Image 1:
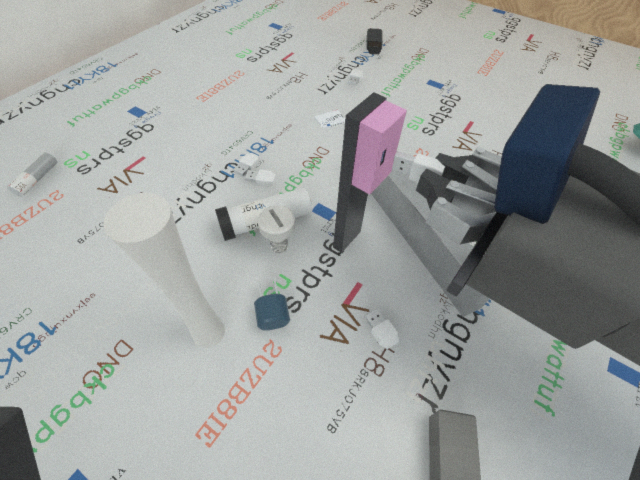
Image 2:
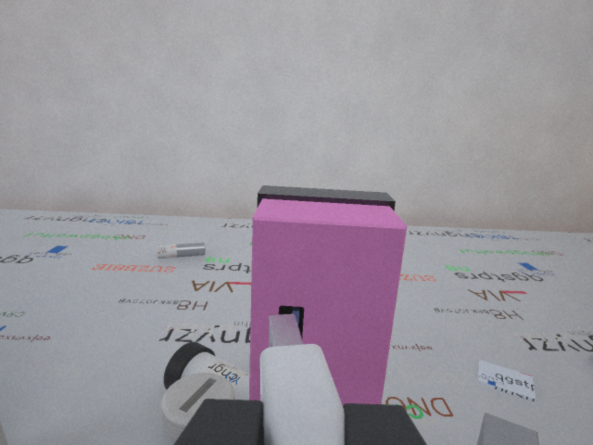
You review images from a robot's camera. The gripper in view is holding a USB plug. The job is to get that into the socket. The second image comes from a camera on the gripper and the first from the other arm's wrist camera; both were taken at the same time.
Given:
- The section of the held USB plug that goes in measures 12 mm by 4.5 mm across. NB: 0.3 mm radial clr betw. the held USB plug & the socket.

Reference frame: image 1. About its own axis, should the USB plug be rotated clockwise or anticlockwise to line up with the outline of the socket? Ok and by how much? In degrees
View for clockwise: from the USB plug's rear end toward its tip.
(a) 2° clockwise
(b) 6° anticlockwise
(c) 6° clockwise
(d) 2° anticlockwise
a
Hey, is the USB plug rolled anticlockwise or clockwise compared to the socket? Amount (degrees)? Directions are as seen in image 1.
Anticlockwise, 2°
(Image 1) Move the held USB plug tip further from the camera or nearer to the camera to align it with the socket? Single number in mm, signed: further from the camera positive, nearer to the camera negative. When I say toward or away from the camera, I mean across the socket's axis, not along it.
3
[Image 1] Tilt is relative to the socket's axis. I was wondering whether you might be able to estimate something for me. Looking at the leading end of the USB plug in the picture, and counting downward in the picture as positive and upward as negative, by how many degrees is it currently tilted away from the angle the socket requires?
+9°
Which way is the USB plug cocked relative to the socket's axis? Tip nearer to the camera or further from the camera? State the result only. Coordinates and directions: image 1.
Nearer
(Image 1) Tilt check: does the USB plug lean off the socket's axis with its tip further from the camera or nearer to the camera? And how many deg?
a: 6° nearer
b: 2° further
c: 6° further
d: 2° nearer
a
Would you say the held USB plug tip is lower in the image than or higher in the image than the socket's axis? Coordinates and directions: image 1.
Higher
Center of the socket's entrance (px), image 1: (383, 157)
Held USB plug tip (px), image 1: (394, 160)
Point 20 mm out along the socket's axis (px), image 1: (410, 171)
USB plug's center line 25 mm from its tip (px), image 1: (433, 173)
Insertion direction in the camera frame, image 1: [-0.79, -0.51, 0.34]
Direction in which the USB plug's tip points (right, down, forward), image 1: [-0.89, -0.37, 0.28]
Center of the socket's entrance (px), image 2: (290, 333)
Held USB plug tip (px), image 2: (281, 344)
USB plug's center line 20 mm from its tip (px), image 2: (299, 435)
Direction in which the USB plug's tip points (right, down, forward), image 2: [-0.15, -0.25, 0.96]
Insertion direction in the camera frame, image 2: [0.03, -0.28, 0.96]
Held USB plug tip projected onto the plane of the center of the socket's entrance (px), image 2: (284, 319)
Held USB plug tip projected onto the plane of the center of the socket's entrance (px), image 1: (383, 154)
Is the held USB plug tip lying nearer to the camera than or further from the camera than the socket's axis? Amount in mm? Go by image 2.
Nearer, 3 mm
